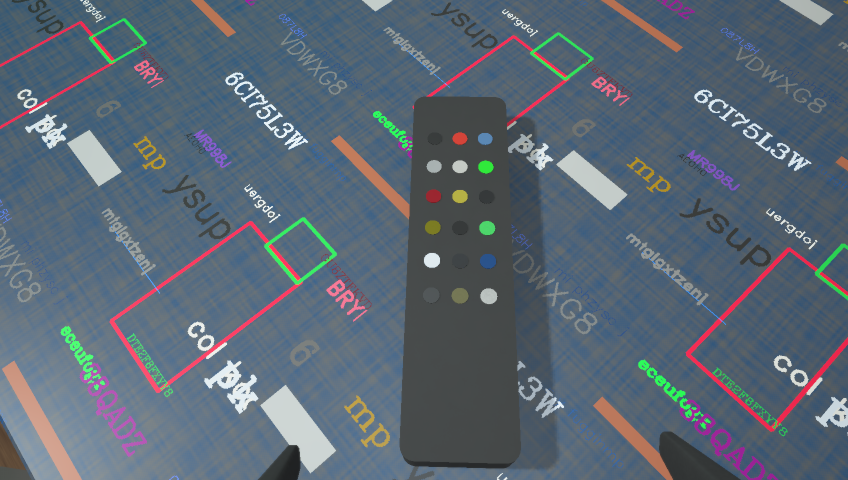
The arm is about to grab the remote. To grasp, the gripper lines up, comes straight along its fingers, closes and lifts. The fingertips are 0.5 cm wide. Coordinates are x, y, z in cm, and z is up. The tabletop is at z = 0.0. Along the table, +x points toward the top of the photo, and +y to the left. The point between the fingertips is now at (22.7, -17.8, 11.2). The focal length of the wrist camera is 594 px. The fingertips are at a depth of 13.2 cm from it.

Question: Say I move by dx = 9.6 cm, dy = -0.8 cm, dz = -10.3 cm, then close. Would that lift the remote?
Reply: Yes

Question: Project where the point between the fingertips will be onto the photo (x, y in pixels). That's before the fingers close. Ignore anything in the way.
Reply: (474, 254)

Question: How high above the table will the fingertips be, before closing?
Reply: 0.8 cm
